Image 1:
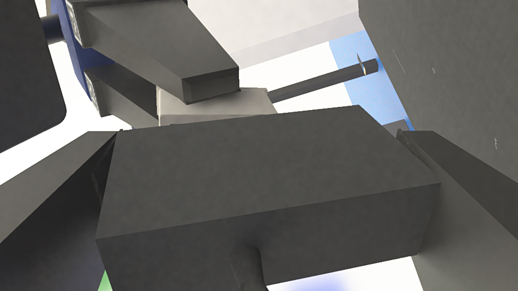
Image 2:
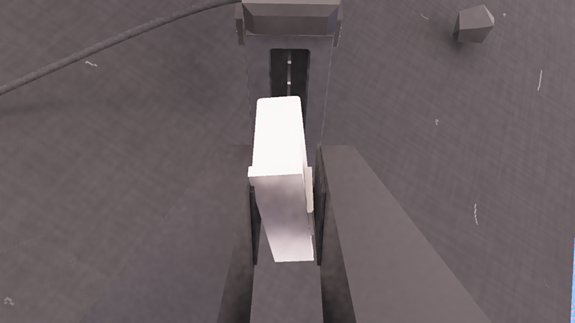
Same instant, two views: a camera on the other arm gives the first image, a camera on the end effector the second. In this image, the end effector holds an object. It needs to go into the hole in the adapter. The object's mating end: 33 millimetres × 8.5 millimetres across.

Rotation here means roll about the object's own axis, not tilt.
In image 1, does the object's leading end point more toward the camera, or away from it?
Toward
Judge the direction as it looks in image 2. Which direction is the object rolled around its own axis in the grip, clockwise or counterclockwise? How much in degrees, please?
Counterclockwise, 6 deg
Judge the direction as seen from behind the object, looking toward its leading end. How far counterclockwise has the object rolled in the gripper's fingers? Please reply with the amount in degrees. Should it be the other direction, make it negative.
6
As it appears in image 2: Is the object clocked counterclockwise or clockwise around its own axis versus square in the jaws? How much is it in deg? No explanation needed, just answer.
Counterclockwise, 6 deg
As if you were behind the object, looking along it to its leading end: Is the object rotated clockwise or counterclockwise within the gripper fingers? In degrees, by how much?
Counterclockwise, 6 deg
